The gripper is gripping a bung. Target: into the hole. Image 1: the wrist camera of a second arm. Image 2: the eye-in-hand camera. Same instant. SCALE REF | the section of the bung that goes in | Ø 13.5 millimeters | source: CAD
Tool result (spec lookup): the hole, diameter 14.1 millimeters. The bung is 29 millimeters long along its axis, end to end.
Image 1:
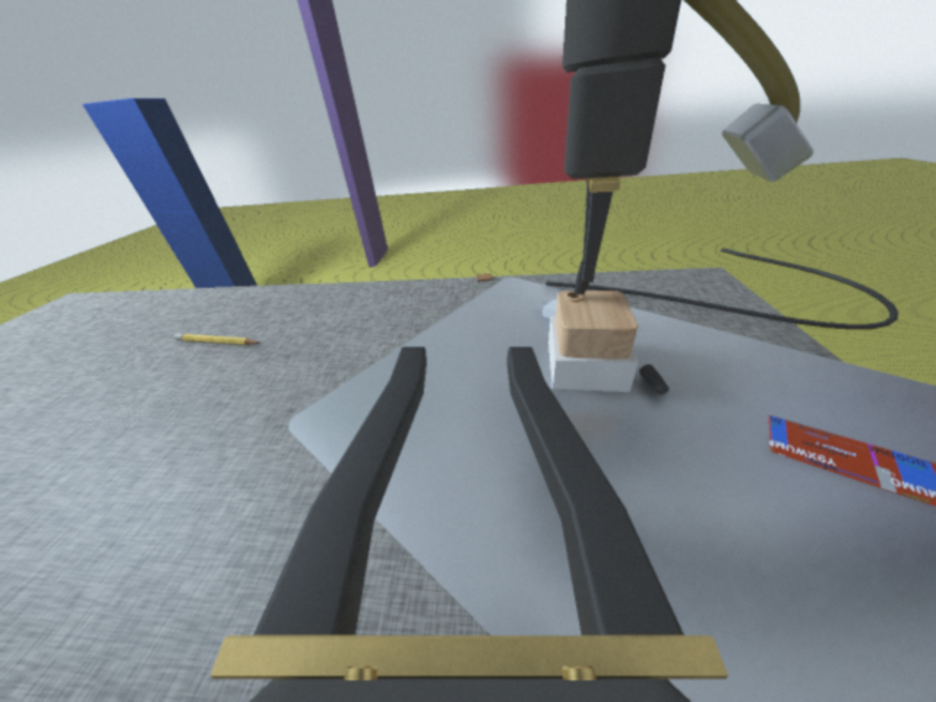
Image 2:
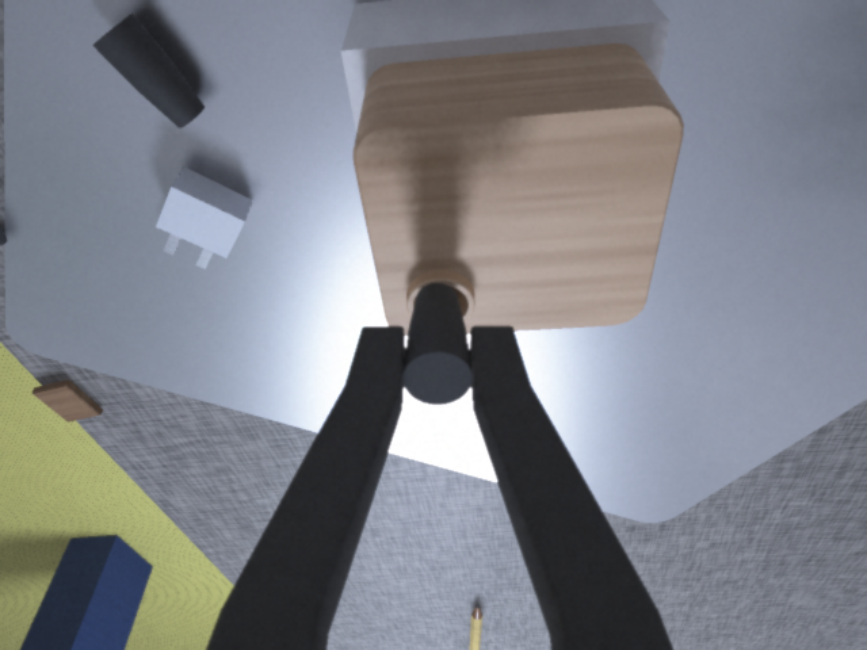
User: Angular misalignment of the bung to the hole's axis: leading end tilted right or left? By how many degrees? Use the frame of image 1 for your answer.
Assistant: 9.0 deg left

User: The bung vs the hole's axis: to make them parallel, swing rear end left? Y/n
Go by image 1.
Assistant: yes
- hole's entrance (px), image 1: [574, 294]
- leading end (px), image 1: [579, 292]
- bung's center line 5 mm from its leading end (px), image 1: [580, 287]
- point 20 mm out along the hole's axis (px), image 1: [577, 275]
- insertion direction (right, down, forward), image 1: [0.08, 0.80, 0.59]
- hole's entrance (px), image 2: [440, 306]
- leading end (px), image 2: [436, 300]
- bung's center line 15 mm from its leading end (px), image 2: [437, 337]
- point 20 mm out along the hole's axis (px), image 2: [441, 365]
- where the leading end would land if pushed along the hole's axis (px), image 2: [436, 293]
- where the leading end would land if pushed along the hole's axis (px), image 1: [579, 294]
